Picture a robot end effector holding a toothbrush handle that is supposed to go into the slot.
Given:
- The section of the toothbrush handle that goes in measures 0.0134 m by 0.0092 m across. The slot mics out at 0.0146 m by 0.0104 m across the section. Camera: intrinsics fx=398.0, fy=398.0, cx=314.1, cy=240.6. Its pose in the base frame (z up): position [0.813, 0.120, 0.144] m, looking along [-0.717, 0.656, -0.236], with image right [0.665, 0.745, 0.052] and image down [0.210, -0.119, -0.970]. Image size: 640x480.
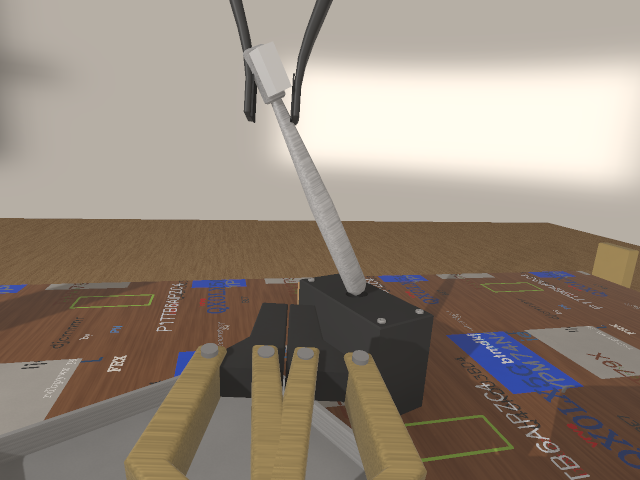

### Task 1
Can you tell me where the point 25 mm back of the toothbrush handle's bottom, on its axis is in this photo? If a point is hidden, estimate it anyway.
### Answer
(343, 256)

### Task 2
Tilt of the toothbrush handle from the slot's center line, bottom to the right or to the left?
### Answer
right

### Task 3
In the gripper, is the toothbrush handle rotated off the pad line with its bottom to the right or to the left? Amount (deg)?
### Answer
27.9° right

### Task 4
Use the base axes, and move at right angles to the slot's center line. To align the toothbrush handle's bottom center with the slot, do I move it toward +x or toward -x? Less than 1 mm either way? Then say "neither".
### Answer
-x

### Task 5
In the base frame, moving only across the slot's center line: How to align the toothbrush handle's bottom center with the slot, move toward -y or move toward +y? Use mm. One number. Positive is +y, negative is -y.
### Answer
+0.2

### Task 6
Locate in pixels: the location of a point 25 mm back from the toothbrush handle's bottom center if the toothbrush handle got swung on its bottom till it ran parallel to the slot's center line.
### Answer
(362, 251)

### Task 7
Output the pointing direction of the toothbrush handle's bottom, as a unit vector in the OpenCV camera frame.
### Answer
[0.39, 0.85, 0.36]

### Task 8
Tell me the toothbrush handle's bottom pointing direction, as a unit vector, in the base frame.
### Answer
[0.18, 0.42, -0.89]

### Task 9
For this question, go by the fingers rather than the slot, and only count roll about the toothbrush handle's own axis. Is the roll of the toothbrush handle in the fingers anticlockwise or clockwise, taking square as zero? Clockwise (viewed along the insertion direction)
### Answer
anticlockwise

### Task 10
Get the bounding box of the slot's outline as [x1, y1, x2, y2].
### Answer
[345, 290, 368, 297]

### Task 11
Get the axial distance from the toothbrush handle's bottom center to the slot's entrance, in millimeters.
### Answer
2.3

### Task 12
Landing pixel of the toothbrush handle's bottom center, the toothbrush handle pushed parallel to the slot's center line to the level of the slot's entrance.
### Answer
(358, 294)

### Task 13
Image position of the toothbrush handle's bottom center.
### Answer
(359, 291)

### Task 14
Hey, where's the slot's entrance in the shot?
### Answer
(356, 293)

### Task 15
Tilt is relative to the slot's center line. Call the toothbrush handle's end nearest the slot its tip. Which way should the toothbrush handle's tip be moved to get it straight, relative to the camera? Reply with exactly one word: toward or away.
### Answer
toward
